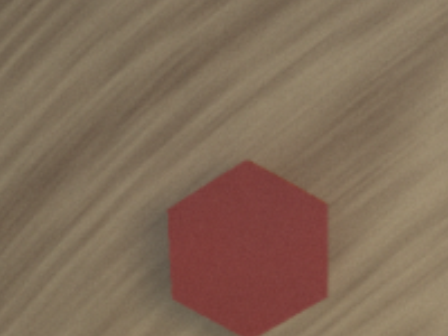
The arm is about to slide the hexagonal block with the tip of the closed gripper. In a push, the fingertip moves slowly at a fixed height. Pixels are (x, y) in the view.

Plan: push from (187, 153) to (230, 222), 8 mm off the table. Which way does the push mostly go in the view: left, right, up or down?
down

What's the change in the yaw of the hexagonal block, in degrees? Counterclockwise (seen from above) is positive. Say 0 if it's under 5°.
0
